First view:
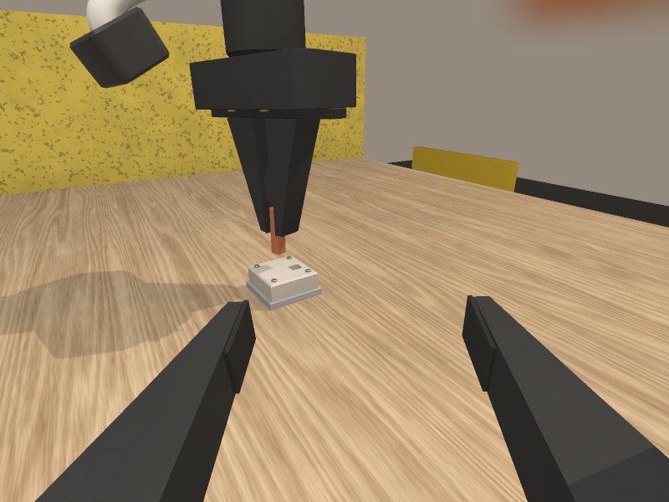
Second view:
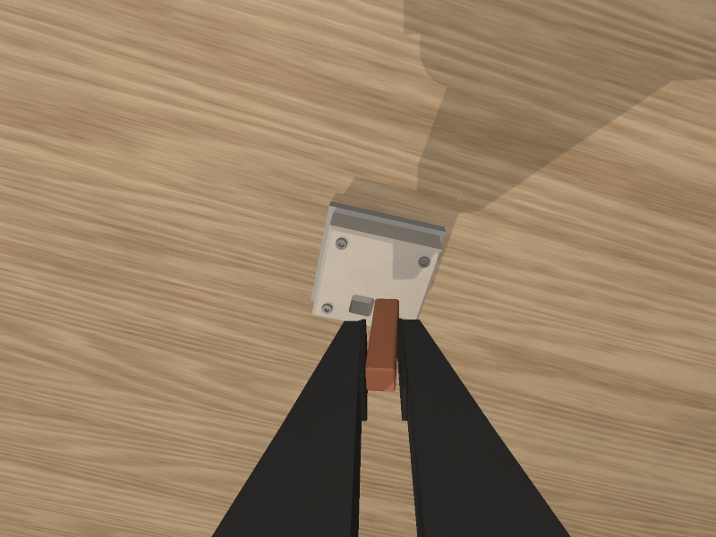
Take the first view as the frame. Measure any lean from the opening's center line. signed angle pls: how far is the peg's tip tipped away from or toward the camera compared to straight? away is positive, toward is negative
+3°

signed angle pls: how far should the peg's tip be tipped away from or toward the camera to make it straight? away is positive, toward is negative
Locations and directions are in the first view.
-3°

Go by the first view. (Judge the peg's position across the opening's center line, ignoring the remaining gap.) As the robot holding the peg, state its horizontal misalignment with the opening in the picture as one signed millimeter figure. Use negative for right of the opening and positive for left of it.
+12.0 mm

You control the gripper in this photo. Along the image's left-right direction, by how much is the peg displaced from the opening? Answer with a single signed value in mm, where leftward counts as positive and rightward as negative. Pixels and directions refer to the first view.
+12.0 mm

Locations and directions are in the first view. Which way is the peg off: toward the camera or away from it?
Away from the camera, 2.6 mm.

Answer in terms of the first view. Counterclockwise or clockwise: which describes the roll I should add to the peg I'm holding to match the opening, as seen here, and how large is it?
Clockwise, 15°.
